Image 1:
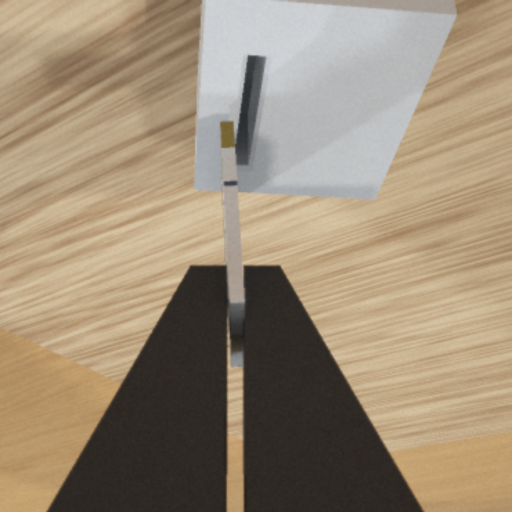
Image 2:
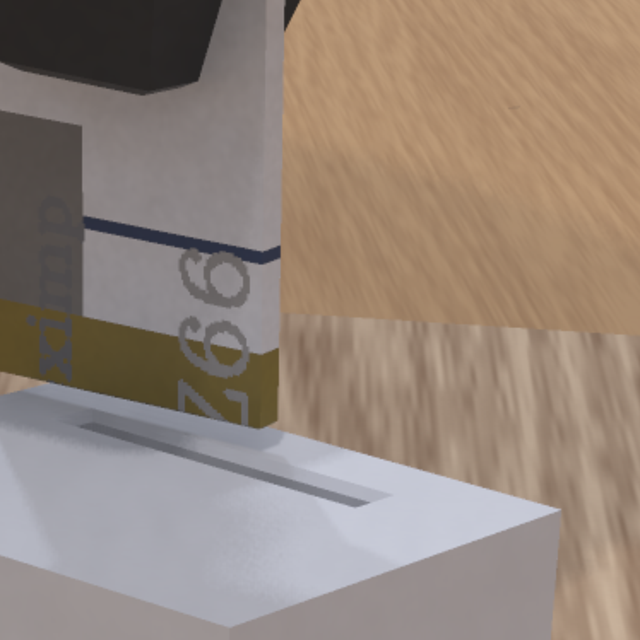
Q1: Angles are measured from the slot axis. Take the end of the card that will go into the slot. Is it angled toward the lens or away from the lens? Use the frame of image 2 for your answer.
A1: Away from the lens
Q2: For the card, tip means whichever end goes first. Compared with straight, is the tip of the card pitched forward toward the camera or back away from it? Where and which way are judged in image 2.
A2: The tip is pitched back away from the camera.
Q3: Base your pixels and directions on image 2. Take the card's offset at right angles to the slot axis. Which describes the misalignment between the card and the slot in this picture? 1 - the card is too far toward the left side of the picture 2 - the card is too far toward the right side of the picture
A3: 1
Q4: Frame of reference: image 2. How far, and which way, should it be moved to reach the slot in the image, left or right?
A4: 7 mm right
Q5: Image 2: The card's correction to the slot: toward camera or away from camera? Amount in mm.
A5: Toward camera, 9 mm.
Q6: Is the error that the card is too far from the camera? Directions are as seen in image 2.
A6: Yes
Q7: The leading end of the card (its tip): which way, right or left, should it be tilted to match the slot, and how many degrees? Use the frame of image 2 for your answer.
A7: Left, 2°
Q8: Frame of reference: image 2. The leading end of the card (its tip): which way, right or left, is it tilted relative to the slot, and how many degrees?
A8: Right, 2°
